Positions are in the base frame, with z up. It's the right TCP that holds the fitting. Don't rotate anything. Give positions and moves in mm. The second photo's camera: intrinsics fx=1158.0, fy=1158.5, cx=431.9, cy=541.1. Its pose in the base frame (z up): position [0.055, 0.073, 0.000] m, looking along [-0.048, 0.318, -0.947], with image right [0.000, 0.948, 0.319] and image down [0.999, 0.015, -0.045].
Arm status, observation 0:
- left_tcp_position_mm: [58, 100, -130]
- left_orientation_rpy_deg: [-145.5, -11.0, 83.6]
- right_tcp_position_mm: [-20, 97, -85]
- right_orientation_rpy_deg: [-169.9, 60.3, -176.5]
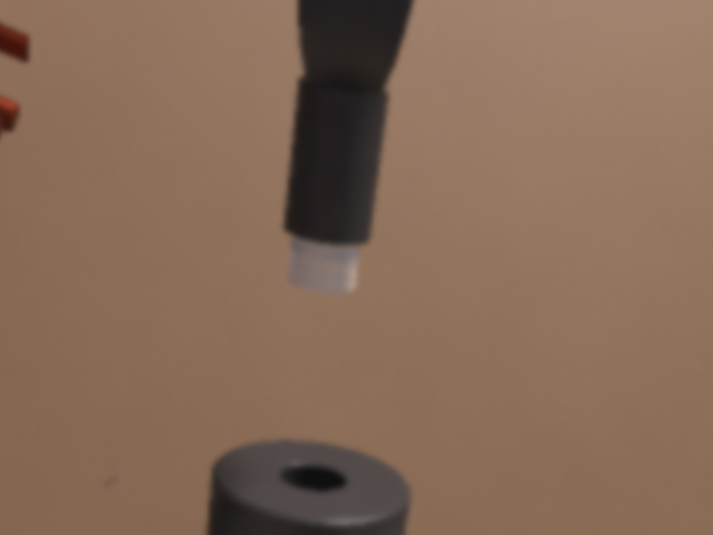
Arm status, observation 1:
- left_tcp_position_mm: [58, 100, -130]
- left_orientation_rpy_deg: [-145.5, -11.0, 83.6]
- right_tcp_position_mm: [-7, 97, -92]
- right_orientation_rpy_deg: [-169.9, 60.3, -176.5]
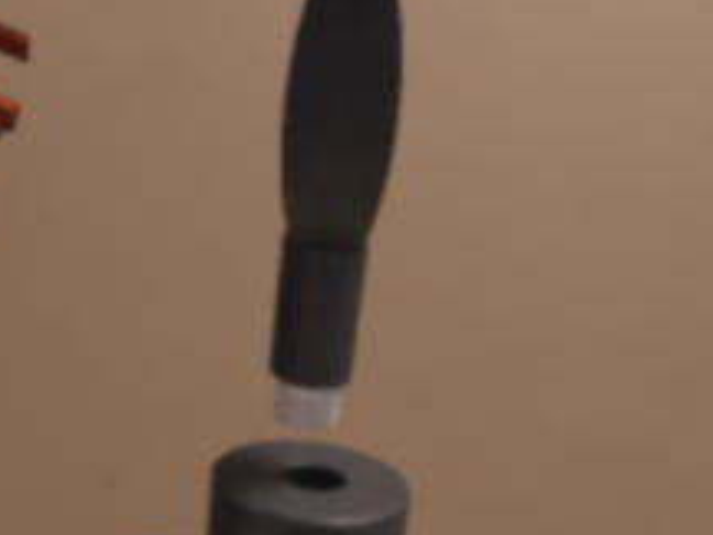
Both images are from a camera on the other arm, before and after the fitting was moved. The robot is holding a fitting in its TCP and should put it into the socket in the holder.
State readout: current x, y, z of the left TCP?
[58, 100, -130]
